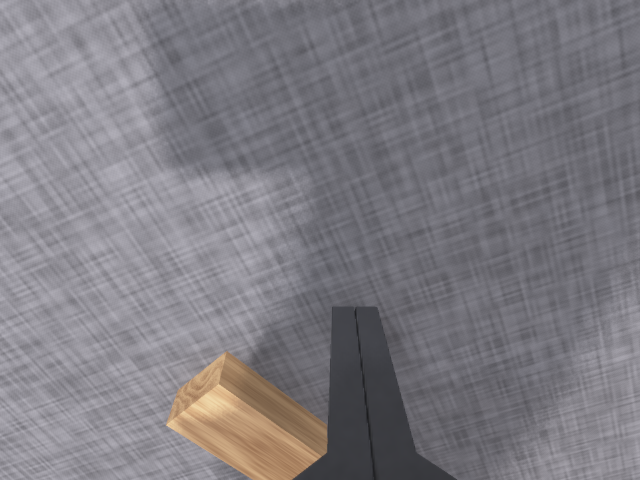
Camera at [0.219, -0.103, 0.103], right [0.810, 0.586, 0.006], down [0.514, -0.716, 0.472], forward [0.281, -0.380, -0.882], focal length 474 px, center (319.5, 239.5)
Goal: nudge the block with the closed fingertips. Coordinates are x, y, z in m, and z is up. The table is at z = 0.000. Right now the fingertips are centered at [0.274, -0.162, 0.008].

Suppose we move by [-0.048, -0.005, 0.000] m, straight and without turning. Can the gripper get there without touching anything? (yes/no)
yes

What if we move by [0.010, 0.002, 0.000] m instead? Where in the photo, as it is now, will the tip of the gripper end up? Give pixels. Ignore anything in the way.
[387, 354]
